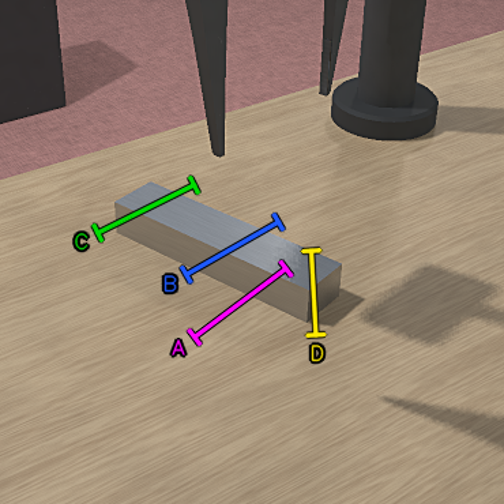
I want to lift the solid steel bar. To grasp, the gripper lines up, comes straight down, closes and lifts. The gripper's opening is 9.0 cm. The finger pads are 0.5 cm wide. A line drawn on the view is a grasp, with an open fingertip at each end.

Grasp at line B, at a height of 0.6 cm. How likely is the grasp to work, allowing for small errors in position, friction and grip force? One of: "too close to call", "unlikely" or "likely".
likely
